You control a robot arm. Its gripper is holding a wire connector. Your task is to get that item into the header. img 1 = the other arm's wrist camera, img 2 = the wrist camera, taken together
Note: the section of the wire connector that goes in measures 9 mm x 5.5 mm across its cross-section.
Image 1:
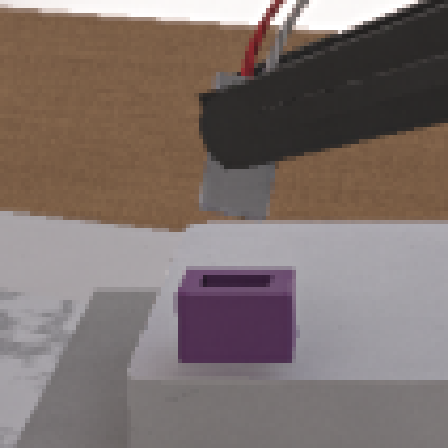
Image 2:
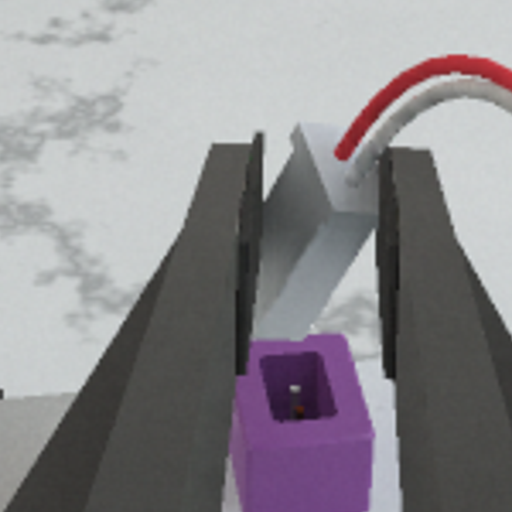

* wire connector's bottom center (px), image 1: (231, 214)
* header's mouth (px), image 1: (236, 280)
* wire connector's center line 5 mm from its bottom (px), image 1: (238, 177)
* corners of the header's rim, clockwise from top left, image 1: (203, 273), (273, 273), (270, 287), (199, 286)
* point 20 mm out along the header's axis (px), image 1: (232, 136)
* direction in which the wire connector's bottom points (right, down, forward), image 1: [-0.18, 0.98, 0.01]
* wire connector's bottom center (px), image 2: (264, 303)
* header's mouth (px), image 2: (297, 386)
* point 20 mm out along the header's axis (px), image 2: (303, 214)
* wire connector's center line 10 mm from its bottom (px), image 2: (308, 230)
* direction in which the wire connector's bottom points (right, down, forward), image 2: [-0.41, 0.68, 0.61]
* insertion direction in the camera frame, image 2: [-0.04, 0.82, 0.58]
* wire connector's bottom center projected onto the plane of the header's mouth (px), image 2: (262, 388)
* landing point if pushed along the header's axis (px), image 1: (233, 287)
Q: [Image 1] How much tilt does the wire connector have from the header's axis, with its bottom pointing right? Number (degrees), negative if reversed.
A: -11.9
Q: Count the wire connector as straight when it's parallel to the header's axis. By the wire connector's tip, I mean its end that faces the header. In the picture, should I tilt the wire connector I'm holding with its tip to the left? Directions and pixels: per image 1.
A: No
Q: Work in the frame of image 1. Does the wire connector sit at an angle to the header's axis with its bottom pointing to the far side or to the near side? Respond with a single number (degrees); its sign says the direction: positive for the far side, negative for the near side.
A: -19.8
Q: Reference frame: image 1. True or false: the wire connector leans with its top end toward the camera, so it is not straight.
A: False
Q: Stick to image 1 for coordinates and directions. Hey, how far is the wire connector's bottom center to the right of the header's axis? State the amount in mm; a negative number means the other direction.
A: -0.4
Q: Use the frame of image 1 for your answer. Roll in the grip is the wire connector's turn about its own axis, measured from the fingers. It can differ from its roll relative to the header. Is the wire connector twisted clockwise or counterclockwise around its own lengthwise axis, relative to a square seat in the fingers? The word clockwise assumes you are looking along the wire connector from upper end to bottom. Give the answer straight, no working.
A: counterclockwise
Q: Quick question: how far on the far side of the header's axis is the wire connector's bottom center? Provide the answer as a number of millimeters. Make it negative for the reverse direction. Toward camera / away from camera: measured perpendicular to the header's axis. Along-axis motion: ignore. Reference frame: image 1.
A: -3.3
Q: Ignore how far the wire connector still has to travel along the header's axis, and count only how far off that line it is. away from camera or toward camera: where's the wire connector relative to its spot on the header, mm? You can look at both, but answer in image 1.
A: toward camera, 3.3 mm
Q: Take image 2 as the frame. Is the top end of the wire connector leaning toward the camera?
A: Yes
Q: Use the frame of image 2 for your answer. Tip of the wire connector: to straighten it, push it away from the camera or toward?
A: Toward
